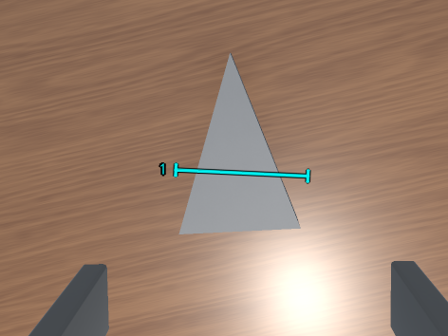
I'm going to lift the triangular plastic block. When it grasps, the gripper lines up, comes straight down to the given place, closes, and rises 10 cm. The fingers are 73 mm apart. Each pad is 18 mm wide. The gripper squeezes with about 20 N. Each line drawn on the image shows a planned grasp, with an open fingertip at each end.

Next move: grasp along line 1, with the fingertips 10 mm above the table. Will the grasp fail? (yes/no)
no
